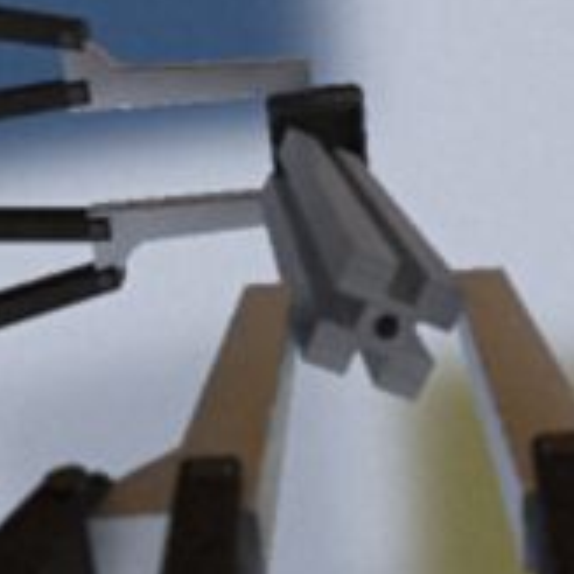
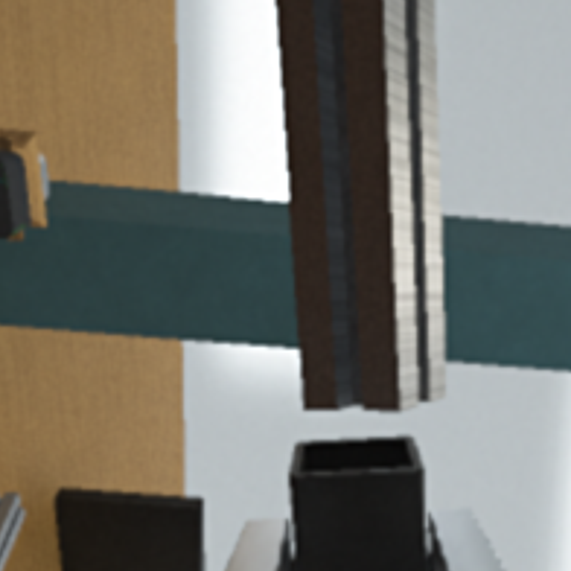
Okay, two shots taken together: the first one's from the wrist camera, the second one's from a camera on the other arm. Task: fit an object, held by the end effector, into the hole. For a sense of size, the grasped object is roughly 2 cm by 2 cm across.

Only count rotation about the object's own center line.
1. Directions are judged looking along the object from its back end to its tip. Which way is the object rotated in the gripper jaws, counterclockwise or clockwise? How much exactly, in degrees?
clockwise, 30°

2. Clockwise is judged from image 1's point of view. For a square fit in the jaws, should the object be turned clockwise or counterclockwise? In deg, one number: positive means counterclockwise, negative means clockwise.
+30

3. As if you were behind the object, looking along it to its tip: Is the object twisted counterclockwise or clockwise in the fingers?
clockwise

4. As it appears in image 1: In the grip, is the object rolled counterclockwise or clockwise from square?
clockwise

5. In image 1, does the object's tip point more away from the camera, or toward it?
away
